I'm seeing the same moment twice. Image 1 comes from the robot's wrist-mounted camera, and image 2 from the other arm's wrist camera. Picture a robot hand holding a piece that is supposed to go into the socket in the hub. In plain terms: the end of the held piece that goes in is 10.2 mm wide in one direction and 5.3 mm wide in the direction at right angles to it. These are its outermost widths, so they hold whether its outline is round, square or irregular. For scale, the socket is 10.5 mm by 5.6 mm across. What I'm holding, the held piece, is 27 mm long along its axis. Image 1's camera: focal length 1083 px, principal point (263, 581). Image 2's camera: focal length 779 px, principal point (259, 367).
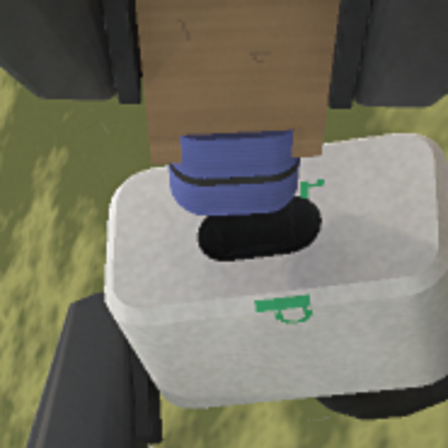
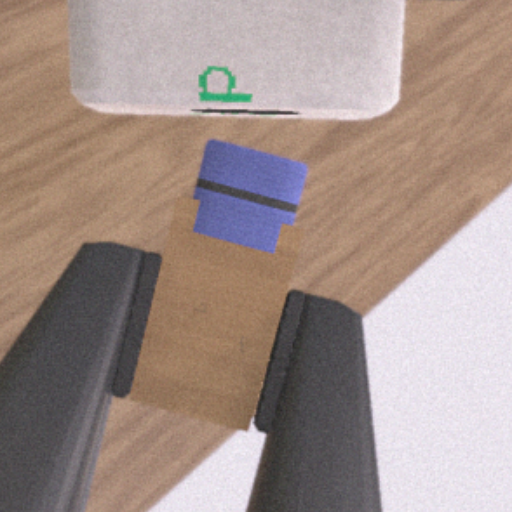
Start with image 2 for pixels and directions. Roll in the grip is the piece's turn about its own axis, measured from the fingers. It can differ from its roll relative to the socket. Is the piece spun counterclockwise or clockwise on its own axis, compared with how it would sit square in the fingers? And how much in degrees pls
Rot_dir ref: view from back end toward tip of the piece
Counterclockwise, 5 deg
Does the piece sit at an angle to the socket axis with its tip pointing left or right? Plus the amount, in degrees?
Right, 14 deg
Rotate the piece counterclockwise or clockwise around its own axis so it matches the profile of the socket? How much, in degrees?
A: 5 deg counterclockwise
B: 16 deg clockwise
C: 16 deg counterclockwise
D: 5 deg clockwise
D
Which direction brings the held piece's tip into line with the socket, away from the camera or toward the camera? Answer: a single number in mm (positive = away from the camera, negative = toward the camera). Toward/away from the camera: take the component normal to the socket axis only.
-2
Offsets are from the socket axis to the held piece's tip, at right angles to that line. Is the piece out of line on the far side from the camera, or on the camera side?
On the far side from the camera, 2 mm.
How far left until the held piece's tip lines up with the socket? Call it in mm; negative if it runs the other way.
1
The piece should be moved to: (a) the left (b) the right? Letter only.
a
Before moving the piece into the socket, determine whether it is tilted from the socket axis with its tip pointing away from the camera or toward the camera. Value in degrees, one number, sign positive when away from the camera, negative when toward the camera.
1
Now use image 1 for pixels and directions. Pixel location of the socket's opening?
(258, 228)
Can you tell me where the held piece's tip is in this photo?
(234, 187)
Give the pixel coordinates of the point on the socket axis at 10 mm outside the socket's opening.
(230, 145)
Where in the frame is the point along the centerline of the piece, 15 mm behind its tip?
(235, 42)
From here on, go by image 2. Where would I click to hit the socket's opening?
(246, 111)
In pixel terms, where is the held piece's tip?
(258, 152)
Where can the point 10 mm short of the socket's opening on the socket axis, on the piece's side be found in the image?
(244, 219)
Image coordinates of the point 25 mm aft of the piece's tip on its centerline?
(196, 392)
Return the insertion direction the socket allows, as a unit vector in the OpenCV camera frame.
[0.02, -0.97, -0.25]
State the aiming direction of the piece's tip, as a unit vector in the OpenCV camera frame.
[0.26, -0.94, -0.21]
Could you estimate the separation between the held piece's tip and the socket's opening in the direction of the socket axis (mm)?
4 mm
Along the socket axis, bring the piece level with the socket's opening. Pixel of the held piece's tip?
(258, 113)
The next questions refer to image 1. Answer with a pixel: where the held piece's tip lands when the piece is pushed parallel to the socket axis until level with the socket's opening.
(244, 215)
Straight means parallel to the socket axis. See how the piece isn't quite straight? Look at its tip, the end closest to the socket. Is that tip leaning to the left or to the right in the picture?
Left
